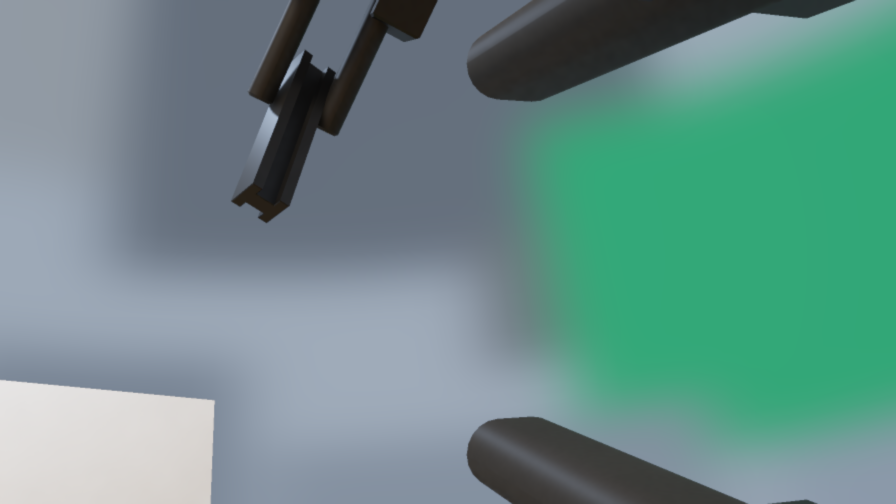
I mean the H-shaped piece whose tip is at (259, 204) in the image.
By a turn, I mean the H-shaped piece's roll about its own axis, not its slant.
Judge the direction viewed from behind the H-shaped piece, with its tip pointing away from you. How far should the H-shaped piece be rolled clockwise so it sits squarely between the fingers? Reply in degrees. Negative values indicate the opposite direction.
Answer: 13

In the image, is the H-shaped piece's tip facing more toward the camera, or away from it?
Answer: toward

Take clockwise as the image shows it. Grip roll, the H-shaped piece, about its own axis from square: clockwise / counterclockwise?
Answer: clockwise
